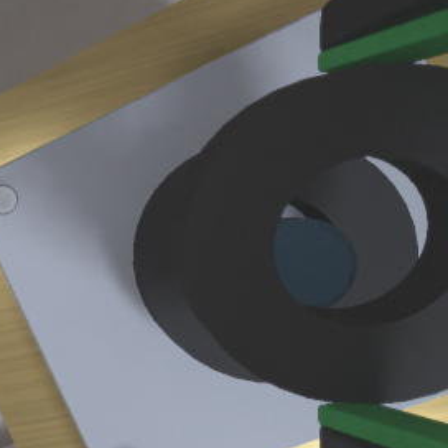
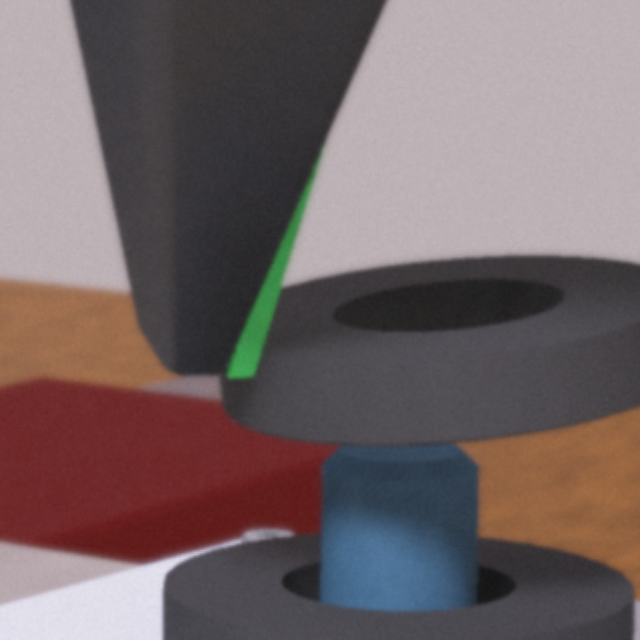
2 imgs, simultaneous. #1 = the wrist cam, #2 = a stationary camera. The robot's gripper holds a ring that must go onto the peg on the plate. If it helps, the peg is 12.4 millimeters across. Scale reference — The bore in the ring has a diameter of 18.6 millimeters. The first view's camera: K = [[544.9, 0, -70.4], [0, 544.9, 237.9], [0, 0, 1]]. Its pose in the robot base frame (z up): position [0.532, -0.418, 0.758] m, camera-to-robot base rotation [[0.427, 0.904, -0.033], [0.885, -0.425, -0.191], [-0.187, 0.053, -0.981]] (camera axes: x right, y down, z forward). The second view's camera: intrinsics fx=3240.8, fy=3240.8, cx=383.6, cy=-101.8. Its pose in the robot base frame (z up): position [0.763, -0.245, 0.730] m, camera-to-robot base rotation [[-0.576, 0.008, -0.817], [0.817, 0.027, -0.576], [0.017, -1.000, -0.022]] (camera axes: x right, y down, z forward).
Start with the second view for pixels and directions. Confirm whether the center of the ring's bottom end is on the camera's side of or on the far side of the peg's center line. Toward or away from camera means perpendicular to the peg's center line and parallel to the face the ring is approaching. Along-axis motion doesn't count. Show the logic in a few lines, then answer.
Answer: The second view: leading end at (455, 384), peg at (401, 449)
The first view: leading end at (336, 233), peg at (308, 266)
Let g be the gap along the axis, d the offset away from the second view's camera, and s the offset to the right in the second view
s ≈ 4.2 mm
In the second view it looks 5.2 mm out along the axis: 0.98 g + 0.19 d = 5.2
In the first view it looks 1.8 mm out along the axis: 0.42 g - 0.86 d + 0.28 s = 1.8
Solving: g = 5.0 mm, d = 1.7 mm
Answer: far side

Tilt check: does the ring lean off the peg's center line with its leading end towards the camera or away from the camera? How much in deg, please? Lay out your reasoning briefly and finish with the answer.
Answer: Leading end at (455, 384)
10 mm back along its center line: (445, 261)
If it were straight, that would be at (458, 259)
The difference has a component of 1.1 px towards the camera
At about 1.68 px/mm, that's 1.1 / 1.68 = 0.7 mm
Its back end leans asin(0.7 / 10) = 4° that way, so its leading end points away from the camera
Answer: 4 degrees away
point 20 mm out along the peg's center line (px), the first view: (415, 289)
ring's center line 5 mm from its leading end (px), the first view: (361, 240)
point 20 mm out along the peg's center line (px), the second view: (405, 197)
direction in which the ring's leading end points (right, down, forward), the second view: [0.09, 0.99, 0.09]
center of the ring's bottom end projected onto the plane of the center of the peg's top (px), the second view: (454, 446)
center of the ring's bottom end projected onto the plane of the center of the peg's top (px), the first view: (315, 231)

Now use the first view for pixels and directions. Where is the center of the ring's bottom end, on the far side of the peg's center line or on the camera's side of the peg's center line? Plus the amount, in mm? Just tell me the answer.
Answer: 0.0 mm
